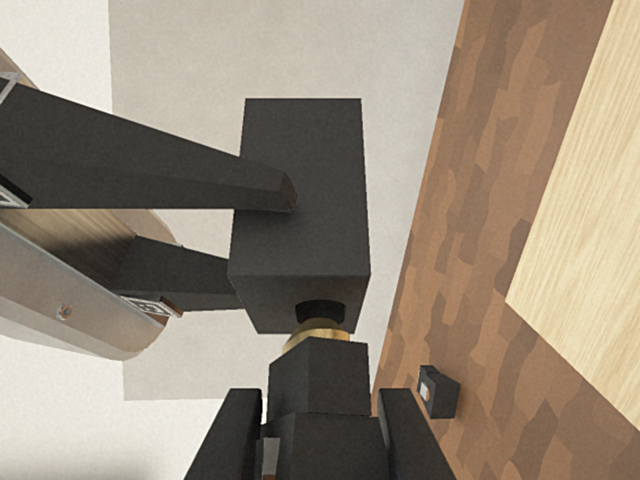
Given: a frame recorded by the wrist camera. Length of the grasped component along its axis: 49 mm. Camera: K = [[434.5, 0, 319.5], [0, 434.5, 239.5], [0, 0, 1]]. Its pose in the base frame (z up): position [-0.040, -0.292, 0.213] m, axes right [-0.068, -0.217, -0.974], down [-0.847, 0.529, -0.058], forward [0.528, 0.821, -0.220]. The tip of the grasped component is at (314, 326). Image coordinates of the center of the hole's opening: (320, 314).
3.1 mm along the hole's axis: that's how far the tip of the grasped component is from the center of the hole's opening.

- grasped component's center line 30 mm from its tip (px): (313, 465)
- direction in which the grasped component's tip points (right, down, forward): [0.00, -0.88, 0.48]
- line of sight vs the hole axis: 73.4°
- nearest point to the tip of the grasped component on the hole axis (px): (320, 327)
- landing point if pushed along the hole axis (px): (314, 313)
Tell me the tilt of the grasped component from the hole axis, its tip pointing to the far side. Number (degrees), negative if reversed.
2.4
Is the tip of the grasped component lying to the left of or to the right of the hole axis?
left
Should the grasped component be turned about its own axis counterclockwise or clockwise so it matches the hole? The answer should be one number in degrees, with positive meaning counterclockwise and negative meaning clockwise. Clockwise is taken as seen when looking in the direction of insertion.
23.1
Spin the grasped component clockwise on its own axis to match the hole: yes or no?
no
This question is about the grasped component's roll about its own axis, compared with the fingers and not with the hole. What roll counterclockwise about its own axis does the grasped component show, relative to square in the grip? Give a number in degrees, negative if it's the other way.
-23.1
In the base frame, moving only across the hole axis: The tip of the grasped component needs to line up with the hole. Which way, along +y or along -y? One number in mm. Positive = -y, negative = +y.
0
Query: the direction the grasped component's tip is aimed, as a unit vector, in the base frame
[1.00, -0.07, -0.06]
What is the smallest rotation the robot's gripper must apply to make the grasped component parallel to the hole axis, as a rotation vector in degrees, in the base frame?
[0, -1, -2]
